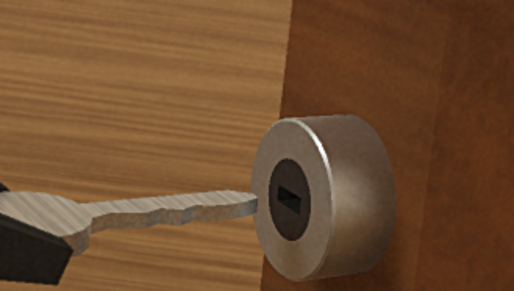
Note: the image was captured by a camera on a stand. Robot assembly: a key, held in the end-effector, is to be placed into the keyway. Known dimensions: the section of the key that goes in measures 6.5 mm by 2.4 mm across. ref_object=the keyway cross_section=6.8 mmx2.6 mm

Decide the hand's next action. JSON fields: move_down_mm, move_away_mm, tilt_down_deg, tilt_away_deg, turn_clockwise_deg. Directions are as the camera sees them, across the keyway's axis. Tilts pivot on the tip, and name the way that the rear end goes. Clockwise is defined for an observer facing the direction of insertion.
{"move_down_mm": 0.0, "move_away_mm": 0.0, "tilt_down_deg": 0, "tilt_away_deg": 0, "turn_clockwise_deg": 0}
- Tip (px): [254, 203]
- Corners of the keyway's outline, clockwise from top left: [279, 184], [301, 198], [299, 215], [277, 200]
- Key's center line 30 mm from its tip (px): [63, 222]
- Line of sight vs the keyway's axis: 59°
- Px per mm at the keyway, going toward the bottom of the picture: 6.7
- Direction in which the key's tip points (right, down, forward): [0.81, 0.02, 0.59]
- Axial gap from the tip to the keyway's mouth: 6.1 mm
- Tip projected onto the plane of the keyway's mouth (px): [289, 199]
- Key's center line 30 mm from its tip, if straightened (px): [63, 222]
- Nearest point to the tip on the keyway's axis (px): [254, 203]
